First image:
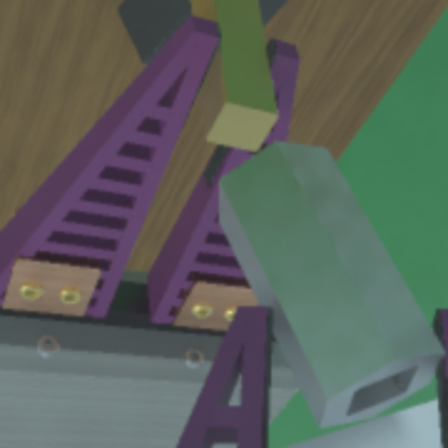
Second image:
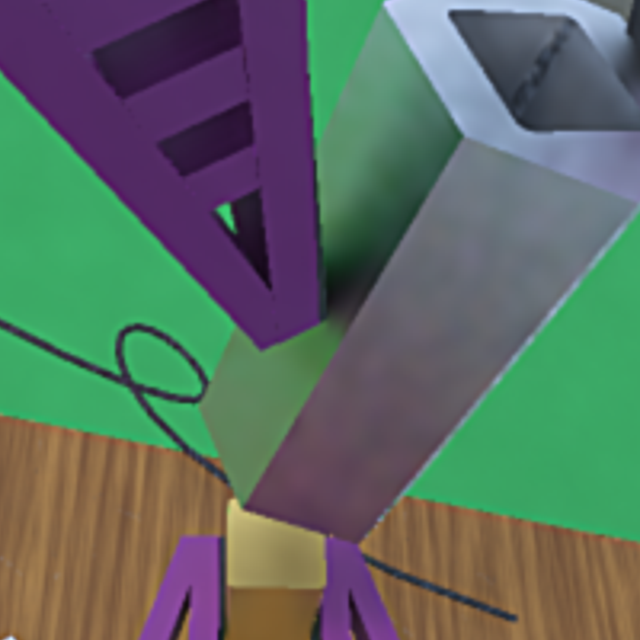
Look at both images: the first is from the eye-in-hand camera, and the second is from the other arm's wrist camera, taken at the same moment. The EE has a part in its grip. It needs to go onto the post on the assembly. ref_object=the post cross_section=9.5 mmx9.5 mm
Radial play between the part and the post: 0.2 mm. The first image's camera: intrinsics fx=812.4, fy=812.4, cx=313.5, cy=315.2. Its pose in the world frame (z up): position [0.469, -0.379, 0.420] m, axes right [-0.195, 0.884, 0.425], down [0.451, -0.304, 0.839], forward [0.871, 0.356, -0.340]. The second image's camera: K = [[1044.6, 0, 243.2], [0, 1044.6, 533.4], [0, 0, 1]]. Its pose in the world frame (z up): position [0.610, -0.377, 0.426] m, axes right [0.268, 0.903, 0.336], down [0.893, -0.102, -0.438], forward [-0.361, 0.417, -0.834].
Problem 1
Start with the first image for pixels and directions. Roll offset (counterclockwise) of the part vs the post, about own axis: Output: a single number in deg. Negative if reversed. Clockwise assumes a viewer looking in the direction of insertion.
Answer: 21
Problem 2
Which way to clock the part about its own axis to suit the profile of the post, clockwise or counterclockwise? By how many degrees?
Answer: clockwise, 21°
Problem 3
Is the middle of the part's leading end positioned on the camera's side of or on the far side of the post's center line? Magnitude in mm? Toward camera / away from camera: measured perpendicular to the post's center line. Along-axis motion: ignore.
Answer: camera's side, 1.7 mm
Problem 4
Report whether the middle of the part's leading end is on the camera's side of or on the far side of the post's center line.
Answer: camera's side
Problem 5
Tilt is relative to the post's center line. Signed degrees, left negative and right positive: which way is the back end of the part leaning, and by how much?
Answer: +16°
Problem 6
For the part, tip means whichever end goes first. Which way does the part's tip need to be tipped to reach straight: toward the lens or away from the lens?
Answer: Away from the lens, by 3°.
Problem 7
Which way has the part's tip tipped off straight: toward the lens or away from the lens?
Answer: Toward the lens, by 3°.
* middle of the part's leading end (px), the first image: (271, 183)
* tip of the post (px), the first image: (241, 128)
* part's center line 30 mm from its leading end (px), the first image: (355, 341)
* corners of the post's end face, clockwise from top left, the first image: (225, 102), (279, 115), (256, 151), (205, 140)
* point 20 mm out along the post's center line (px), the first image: (255, 226)
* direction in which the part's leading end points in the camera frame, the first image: [-0.42, -0.82, 0.40]
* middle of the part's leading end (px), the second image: (310, 444)
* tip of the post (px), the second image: (276, 542)
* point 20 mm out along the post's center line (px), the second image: (292, 436)
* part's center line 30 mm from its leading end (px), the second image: (478, 180)
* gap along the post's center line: 13.5 mm
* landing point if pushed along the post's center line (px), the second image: (297, 514)
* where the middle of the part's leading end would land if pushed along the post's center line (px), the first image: (261, 118)
